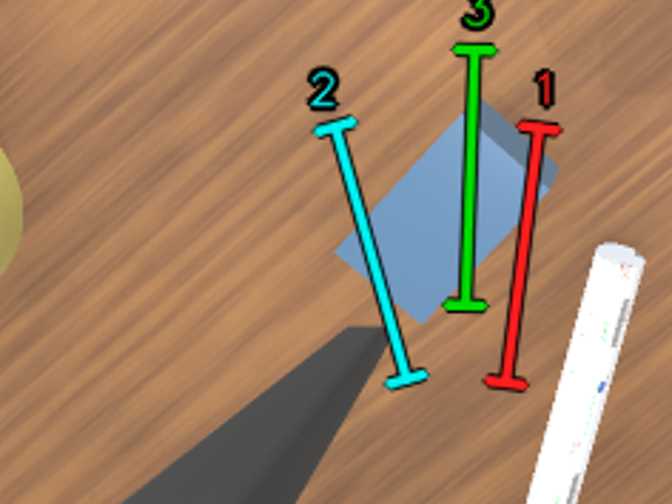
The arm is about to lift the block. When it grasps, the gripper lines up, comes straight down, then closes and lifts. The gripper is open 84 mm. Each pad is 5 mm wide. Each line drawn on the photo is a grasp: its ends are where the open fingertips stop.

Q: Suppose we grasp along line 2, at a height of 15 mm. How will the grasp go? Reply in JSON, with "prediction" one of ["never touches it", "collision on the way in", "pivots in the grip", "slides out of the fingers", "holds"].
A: {"prediction": "slides out of the fingers"}
